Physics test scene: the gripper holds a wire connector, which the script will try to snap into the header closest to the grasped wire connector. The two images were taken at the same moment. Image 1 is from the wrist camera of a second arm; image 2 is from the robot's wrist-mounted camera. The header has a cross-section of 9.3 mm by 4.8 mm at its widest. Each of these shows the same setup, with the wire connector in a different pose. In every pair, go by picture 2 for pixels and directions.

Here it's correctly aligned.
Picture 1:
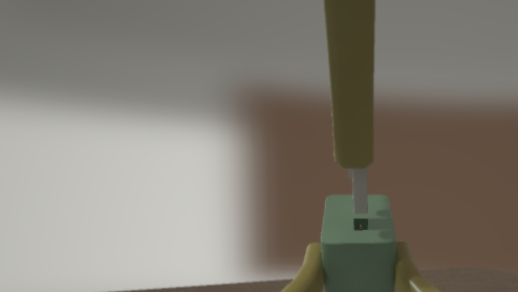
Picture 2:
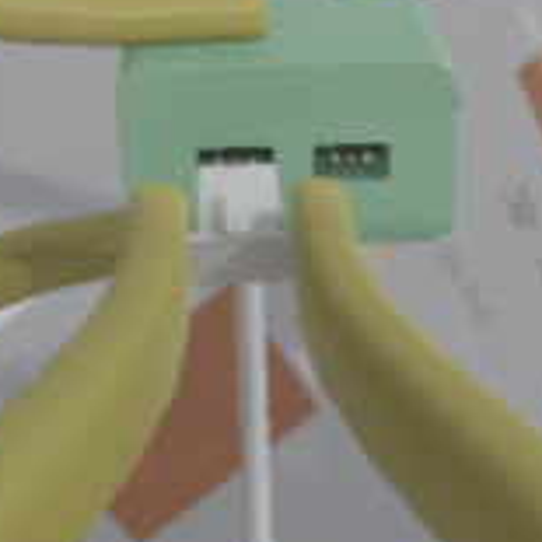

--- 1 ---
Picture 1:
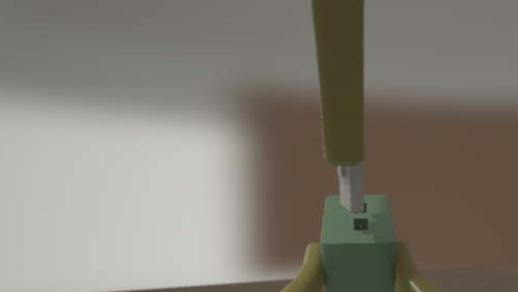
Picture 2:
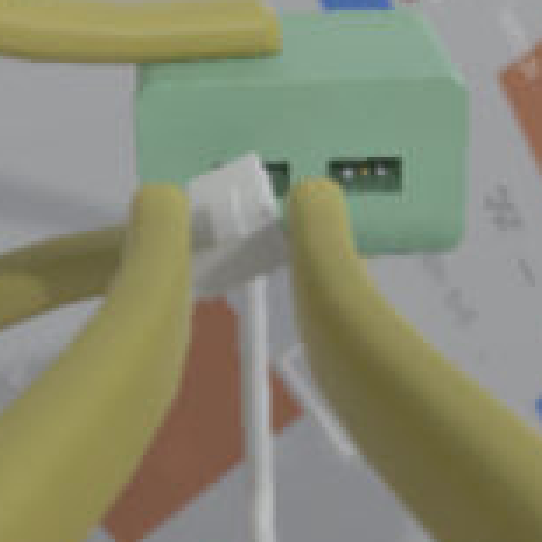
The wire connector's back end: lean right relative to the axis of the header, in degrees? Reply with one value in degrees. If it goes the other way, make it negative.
2

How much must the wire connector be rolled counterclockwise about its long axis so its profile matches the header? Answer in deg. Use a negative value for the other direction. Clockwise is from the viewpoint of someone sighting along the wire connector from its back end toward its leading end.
-23

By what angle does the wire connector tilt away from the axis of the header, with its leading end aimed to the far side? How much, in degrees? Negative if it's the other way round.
0

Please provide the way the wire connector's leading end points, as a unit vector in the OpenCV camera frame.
[-0.16, -0.45, 0.88]

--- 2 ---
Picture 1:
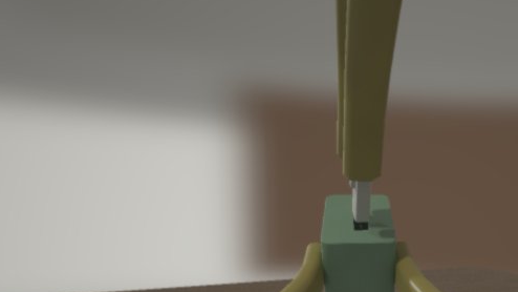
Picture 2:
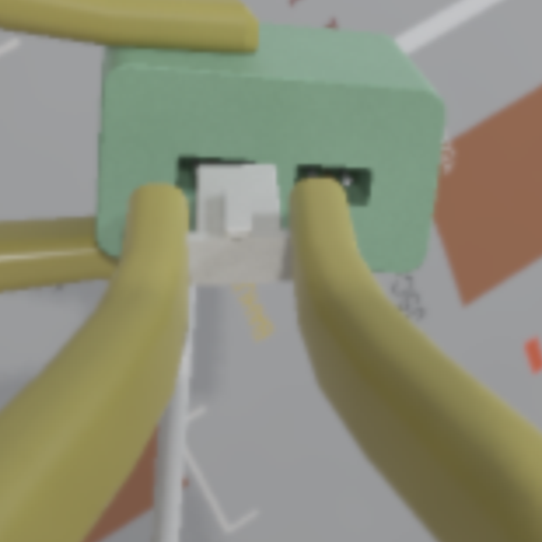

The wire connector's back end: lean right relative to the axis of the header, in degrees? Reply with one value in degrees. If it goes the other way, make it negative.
-4

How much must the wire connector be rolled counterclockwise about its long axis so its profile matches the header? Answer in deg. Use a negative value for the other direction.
-7

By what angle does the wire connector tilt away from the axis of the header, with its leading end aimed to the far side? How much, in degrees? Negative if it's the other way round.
-3

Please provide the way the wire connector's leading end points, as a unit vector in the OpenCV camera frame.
[-0.11, -0.45, 0.89]

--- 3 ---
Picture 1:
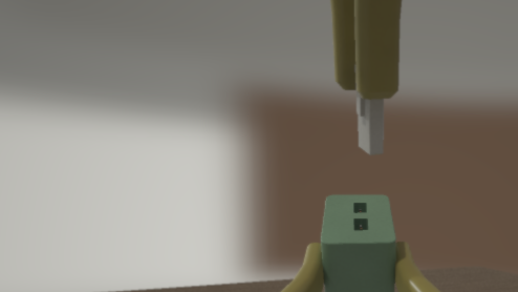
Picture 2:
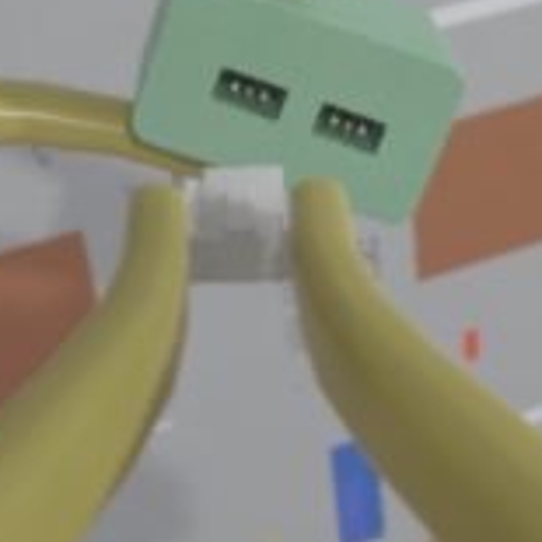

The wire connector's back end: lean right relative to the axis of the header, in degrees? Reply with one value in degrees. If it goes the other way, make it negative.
-2

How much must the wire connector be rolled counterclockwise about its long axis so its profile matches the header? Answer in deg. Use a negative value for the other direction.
-21

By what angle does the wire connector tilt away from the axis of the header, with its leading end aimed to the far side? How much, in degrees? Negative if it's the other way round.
1

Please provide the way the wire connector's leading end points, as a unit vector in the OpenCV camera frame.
[-0.08, -0.44, 0.89]

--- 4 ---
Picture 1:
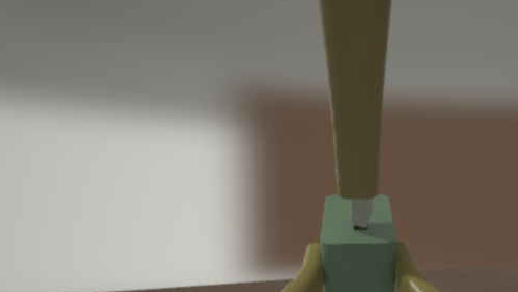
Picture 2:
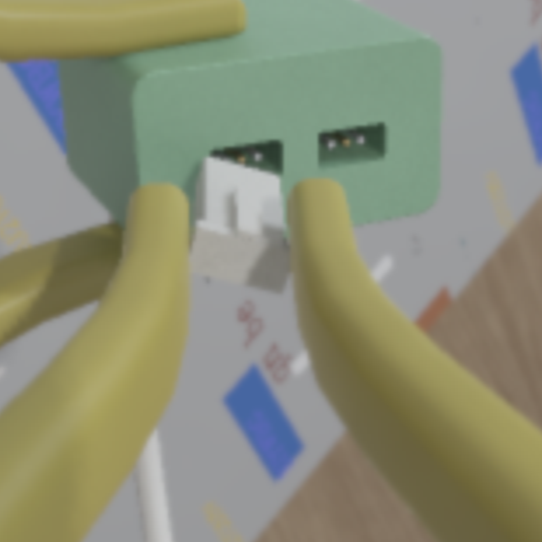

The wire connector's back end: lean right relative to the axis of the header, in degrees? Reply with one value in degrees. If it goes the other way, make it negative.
-21

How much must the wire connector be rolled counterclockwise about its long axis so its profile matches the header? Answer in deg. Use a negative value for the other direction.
18

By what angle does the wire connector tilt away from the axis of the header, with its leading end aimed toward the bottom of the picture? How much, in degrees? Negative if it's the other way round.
0

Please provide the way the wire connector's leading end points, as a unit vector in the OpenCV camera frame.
[-0.11, -0.45, 0.89]

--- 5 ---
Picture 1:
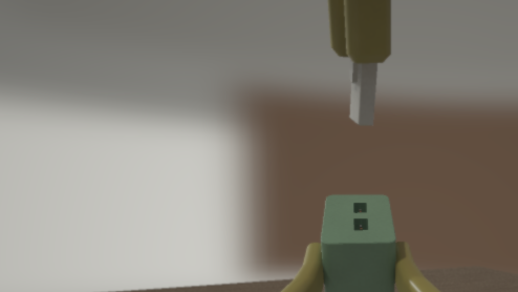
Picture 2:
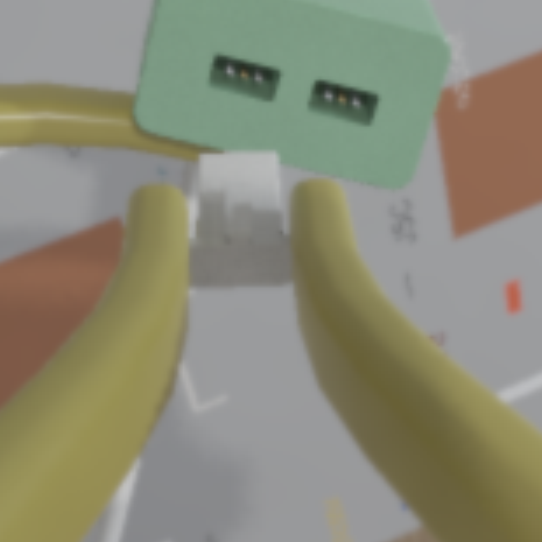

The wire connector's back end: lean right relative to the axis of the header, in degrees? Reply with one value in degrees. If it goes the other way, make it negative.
0

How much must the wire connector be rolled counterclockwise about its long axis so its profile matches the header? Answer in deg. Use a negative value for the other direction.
-16

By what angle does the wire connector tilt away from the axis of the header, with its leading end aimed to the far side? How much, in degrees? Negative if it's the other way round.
-5

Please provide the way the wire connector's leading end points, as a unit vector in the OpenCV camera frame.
[-0.10, -0.54, 0.84]
